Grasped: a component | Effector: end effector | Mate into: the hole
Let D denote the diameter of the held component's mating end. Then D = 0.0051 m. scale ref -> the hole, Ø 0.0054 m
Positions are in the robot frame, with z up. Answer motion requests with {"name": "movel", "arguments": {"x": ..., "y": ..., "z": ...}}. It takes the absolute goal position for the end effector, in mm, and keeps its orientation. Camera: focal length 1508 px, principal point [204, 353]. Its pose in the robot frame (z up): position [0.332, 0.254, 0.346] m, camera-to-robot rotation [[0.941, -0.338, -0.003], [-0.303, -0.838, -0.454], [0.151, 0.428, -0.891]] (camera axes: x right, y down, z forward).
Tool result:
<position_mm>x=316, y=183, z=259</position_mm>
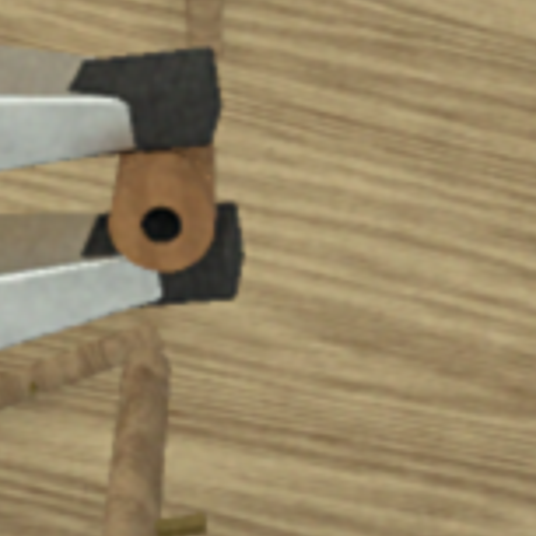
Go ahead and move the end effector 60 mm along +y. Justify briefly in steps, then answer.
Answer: Now at x=316, y=183, z=259
Move by x=0, y=60, z=0
x: 316 + 0 = 316
y: 183 + 60 = 243
z: 259 + 0 = 259
Answer: {"name": "movel", "arguments": {"x": 316, "y": 243, "z": 259}}

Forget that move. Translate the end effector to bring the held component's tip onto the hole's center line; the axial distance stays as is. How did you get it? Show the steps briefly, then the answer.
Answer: Now at x=316, y=183, z=259
Move by x=0, y=-1, z=0
x: 316 + 0 = 316
y: 183 - 1 = 182
z: 259 + 0 = 259
Answer: {"name": "movel", "arguments": {"x": 316, "y": 182, "z": 259}}
